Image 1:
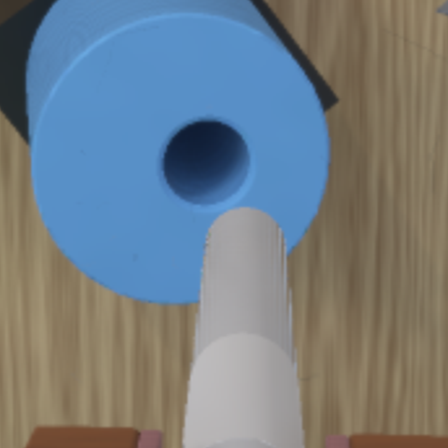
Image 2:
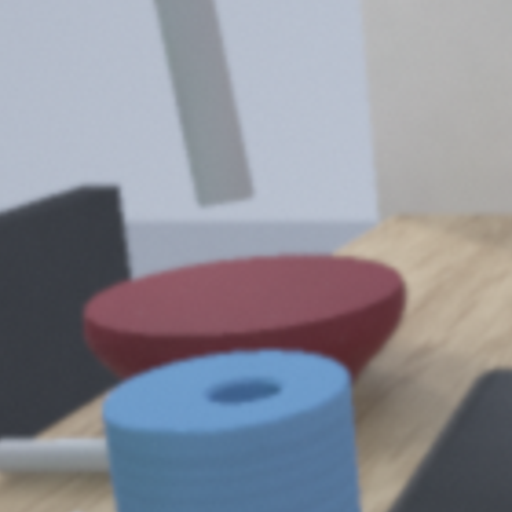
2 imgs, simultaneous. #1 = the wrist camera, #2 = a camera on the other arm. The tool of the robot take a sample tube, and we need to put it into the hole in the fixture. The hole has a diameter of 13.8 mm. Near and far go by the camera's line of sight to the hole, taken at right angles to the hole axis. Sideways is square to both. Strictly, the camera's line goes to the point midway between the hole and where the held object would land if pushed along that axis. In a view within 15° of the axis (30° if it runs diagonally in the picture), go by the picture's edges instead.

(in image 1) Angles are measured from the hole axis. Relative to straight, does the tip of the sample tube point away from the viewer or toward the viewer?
away
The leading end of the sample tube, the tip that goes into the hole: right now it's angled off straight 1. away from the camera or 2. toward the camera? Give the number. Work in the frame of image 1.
1
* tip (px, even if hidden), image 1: x=245, y=245
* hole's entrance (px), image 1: x=207, y=164
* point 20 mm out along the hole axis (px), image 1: x=226, y=210
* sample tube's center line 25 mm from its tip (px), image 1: x=244, y=304
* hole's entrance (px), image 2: x=244, y=389
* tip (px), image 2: x=227, y=203
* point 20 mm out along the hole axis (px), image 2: x=233, y=290
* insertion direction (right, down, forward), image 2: [0.04, 0.97, 0.24]
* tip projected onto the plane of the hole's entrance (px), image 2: x=247, y=387
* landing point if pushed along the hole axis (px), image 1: x=207, y=157
